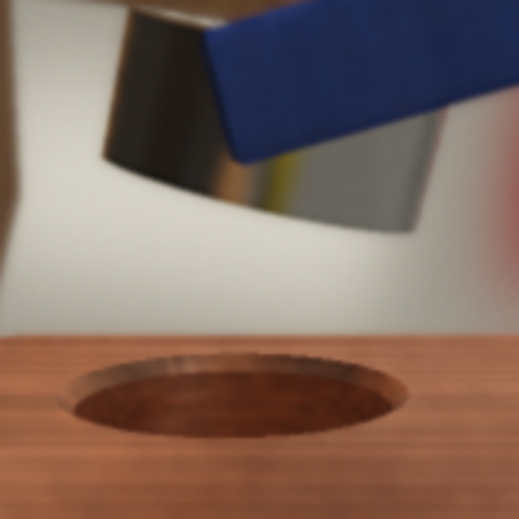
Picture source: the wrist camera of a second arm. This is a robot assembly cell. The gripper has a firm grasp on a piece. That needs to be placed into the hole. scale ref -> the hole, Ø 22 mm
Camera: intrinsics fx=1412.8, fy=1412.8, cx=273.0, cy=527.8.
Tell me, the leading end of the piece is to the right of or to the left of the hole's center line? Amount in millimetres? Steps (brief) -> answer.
Leading end at (260, 191), hole at (232, 390)
Gap along the axis ≈ 13.5 mm
Pushed straight in, it lands at (261, 390)
Its miss has a component of 28.4 px right
Scale that way ≈ 14.48 px/mm
Offset = 28.4 / 14.48 = 2.0 mm
Final answer: right, 2.0 mm

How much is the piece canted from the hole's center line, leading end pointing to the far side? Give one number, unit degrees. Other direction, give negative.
+1

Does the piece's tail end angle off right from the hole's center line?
yes
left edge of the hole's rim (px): (73, 392)
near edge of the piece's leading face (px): (261, 213)
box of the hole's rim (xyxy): [72, 356, 392, 433]
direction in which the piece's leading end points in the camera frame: [-0.22, 0.92, 0.33]
